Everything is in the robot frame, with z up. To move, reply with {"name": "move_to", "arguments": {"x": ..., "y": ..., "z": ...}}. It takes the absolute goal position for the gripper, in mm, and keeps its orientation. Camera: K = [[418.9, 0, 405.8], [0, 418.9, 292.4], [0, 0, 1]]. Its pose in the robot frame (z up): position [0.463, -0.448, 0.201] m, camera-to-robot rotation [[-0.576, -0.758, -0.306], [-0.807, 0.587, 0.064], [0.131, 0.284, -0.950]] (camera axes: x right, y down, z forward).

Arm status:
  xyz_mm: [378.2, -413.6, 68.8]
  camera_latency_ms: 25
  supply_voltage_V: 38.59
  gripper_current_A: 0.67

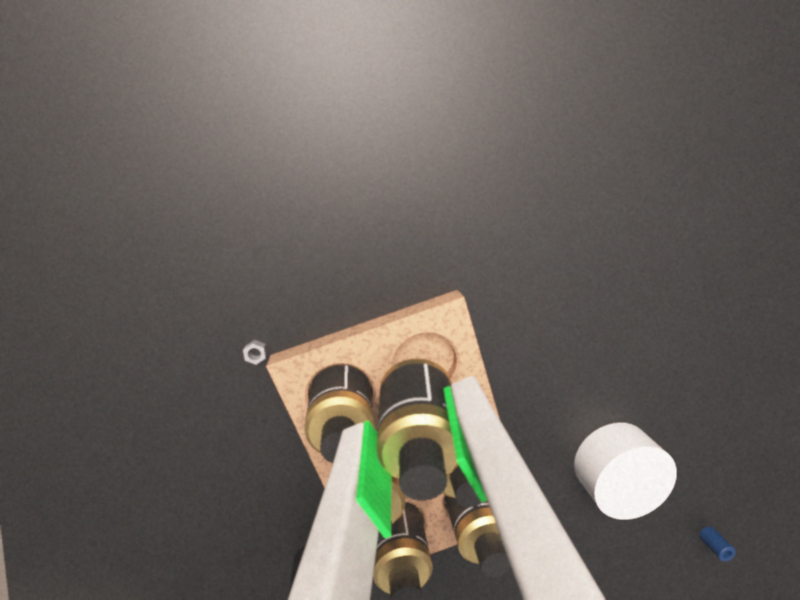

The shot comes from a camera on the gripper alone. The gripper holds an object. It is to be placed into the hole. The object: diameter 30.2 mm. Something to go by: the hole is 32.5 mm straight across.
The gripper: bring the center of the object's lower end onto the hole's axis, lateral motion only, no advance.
{"name": "move_to", "arguments": {"x": 366.6, "y": -418.0, "z": 68.8}}

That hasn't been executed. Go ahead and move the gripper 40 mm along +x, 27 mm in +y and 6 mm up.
{"name": "move_to", "arguments": {"x": 418.2, "y": -386.6, "z": 74.8}}
